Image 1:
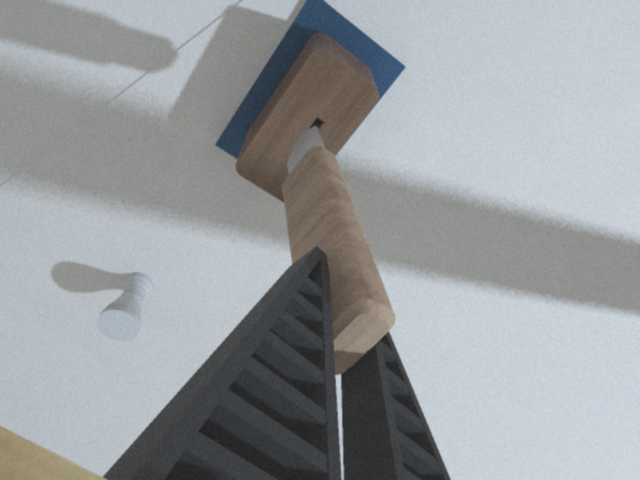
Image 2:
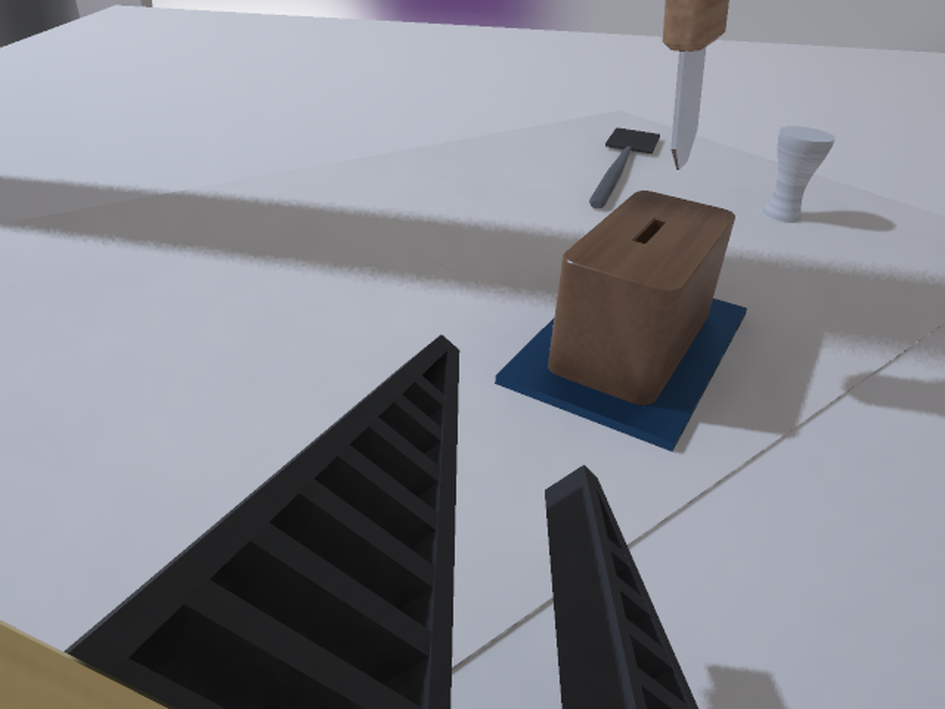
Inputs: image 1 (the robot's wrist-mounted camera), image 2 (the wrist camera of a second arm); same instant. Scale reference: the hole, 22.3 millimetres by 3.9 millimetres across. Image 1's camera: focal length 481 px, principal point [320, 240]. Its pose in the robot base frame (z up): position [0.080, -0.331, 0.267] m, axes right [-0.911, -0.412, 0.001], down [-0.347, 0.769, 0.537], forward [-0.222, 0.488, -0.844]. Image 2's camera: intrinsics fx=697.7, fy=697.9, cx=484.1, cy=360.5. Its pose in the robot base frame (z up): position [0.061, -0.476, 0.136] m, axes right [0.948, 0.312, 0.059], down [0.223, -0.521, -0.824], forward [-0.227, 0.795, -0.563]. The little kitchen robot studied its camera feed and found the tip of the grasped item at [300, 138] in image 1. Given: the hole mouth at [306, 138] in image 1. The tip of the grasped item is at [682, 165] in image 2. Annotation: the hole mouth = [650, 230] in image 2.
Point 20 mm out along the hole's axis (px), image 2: [662, 171]
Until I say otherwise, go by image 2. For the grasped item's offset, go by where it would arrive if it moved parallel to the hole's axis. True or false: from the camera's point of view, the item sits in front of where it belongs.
True
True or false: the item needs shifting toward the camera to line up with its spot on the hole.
False
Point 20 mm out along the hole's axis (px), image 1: [305, 154]
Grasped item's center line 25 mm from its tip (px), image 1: [306, 162]
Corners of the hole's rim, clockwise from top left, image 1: [316, 117], [323, 122], [296, 158], [290, 153]
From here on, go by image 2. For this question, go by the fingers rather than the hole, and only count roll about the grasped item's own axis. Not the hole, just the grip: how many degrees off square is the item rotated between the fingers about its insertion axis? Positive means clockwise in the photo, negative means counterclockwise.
-11°
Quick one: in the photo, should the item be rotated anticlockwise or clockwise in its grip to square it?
It should be rotated clockwise in its grip.
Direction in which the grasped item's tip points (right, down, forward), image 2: [0.06, 0.83, 0.56]
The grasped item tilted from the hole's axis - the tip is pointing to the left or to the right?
Right
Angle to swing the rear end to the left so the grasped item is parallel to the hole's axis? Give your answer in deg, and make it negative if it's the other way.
-7
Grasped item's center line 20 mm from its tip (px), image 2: [688, 96]
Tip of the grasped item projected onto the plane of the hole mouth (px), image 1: [302, 119]
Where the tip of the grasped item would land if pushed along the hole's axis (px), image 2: [665, 242]
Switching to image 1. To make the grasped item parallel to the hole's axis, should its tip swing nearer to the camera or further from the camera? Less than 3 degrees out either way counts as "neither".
neither
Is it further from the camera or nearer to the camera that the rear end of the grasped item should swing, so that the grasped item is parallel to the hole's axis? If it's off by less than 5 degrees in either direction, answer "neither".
neither
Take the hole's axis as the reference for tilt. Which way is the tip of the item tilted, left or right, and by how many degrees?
Left, 7 degrees
